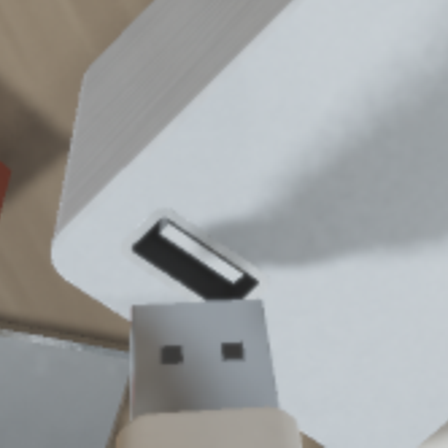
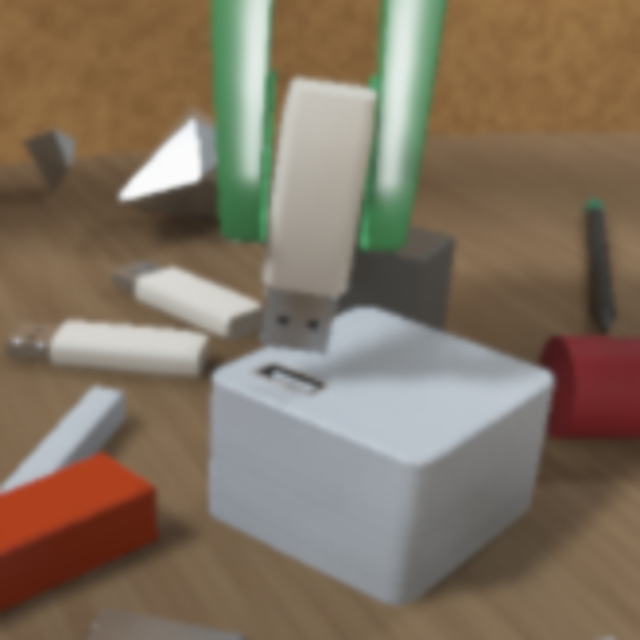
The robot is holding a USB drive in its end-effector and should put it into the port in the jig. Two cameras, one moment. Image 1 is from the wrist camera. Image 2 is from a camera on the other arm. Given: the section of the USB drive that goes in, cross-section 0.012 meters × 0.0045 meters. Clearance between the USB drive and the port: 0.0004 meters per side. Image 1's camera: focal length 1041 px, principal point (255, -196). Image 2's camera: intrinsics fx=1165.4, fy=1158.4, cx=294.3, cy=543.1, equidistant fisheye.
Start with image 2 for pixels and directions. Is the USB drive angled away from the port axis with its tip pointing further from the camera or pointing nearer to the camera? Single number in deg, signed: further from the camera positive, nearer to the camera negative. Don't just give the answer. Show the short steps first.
If it were straight, the USB drive would be seen about 66° from end-on
It's seen about 63° from end-on
Its back end leans 66 - 63 = 3° nearer to the camera, so its tip points further from the camera
Answer: 3

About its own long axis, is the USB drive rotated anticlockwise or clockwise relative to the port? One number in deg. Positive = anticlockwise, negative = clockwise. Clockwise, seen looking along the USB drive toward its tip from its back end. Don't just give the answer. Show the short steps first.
Across its tip, its midline runs from (260, 341) to (327, 349)
Matched to the port, that would run from (267, 332) to (320, 358)
So it's rolled about 38° anticlockwise
Answer: 38

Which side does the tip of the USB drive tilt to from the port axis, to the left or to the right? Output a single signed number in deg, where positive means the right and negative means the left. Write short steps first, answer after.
Tip at (293, 345)
30 mm back along its center line: (318, 188)
If it were straight, that would be at (304, 184)
The difference has a component of 13.9 px to the right
At about 6.03 px/mm, that's 13.9 / 6.03 = 2.3 mm
Its back end leans asin(2.3 / 30) = 4° that way, so its tip points to the left
Answer: -4
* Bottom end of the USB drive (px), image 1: (196, 318)
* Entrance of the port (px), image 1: (195, 265)
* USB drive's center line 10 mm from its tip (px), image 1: (204, 417)
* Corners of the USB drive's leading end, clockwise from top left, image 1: (131, 302), (262, 296), (259, 332), (129, 339)
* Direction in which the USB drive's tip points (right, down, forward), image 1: [-0.12, -0.37, 0.92]
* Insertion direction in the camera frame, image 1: [-0.05, -0.32, 0.95]
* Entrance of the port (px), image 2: (291, 378)
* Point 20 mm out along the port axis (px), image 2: (297, 275)
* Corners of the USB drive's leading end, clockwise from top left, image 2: (260, 335), (326, 343), (327, 355), (259, 346)
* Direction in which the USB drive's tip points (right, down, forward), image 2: [-0.14, 0.79, 0.59]
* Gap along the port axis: 6.6 mm
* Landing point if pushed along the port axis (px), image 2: (291, 378)
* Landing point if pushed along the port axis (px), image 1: (196, 264)
